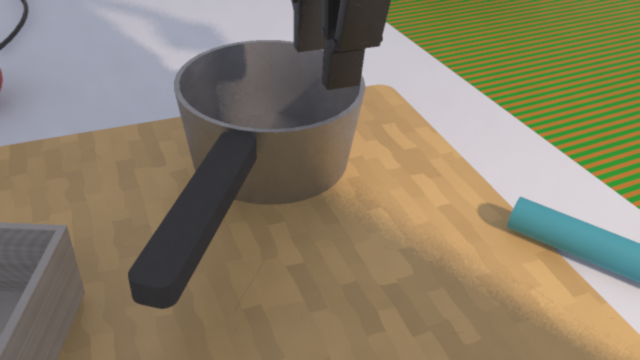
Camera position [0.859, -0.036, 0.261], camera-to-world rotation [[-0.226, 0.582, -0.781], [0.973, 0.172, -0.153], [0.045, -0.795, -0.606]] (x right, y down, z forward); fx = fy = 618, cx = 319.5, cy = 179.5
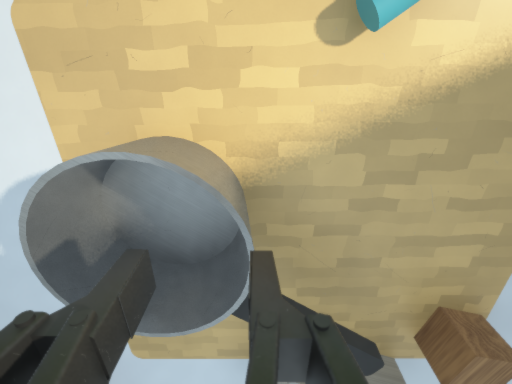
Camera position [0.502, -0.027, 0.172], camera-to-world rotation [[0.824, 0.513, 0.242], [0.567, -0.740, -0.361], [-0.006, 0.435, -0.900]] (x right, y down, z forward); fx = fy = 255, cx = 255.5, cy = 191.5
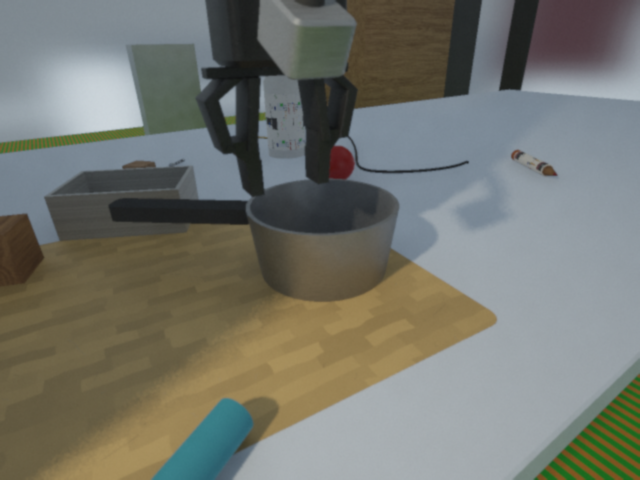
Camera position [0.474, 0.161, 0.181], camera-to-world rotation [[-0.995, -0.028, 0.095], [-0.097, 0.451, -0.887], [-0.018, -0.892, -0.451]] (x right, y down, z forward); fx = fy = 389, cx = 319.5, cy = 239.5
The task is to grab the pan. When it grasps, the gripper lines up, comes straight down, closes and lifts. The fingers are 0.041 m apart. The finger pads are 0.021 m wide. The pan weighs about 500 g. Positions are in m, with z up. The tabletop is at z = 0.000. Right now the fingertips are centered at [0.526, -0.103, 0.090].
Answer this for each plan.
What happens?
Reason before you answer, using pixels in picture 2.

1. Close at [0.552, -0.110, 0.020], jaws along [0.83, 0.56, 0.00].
Open fingertips: [218, 221] and [277, 221]
Their height above the table: 0.020 m
Way in: clear.
The fingers overlap it by 0.042 m from their tips.
Width at the pads: 0.009 m
Once gripped, the pads press on it about 10° from head-on.
Weight: about 500 g
Center of mass: [174, 231], 0.052 m horizontally from the middle of where it's gripped
The pads can hold that.
Answer: It's held firmly, and lifts cleanly.
